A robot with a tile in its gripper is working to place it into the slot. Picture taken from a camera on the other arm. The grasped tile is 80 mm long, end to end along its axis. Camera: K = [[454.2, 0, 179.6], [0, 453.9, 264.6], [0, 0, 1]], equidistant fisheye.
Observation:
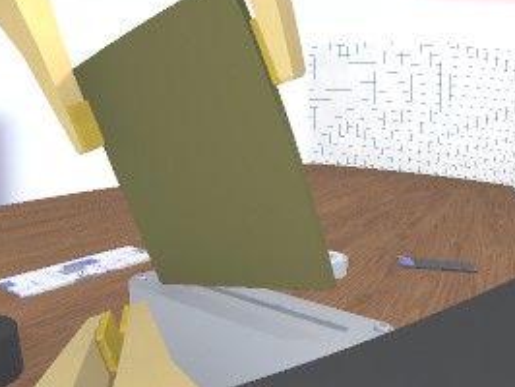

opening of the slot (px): (251, 299)
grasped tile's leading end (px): (235, 285)
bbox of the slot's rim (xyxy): [173, 275, 350, 331]
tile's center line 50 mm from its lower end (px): (176, 127)
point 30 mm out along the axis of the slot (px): (254, 207)
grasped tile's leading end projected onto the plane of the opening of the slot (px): (234, 307)
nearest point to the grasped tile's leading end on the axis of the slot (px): (252, 277)
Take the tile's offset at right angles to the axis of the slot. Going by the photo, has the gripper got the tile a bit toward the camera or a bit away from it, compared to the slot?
A bit toward the camera, 7.9 mm.
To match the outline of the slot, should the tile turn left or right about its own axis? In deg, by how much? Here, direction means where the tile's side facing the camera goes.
left, 1°
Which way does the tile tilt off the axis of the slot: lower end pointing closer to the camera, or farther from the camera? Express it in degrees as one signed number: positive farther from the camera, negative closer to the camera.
6
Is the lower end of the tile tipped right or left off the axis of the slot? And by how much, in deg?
right, 20°
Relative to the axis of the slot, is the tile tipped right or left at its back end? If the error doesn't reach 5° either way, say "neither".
left
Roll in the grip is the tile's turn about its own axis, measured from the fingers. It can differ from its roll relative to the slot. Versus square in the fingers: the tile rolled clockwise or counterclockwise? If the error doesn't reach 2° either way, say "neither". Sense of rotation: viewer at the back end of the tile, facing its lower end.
clockwise
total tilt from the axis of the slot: 20°
